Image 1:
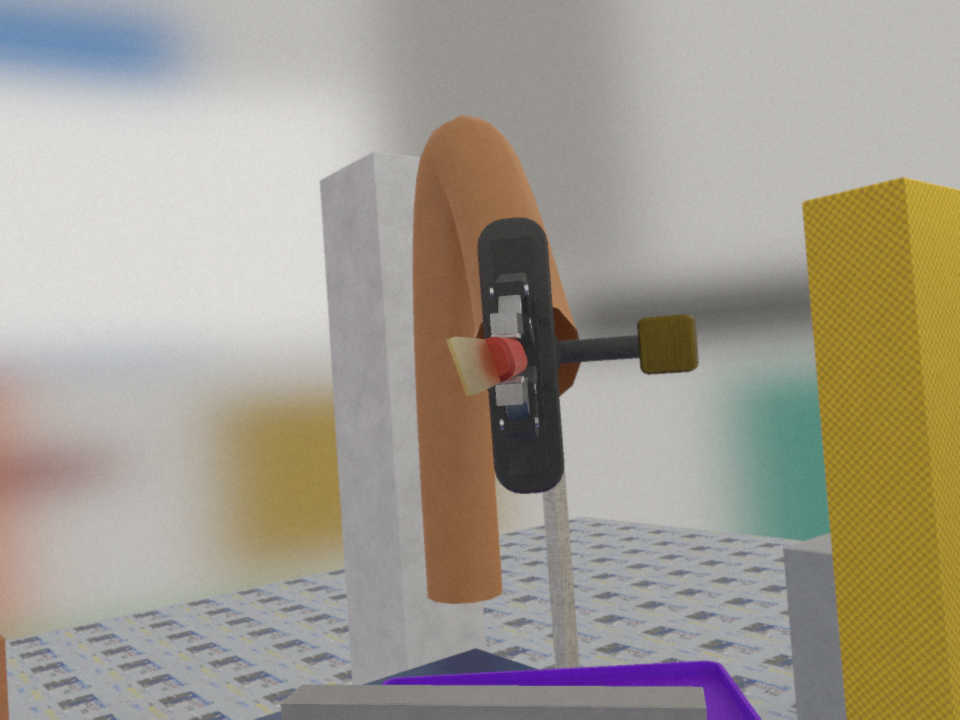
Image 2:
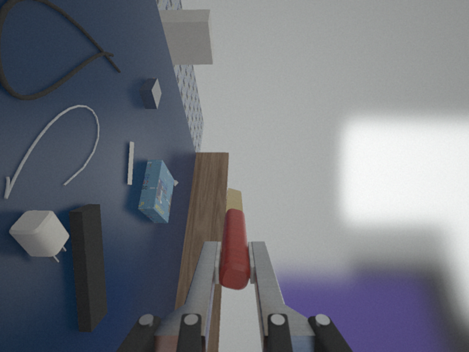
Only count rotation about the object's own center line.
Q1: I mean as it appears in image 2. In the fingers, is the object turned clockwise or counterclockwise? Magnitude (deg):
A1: 15.7° clockwise

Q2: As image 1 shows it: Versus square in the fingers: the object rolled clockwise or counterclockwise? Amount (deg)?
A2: 15.7° counterclockwise

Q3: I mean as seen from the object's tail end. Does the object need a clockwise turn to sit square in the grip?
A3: No

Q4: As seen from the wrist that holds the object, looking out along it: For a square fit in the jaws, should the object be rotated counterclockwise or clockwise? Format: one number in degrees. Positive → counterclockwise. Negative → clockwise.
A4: 15.7
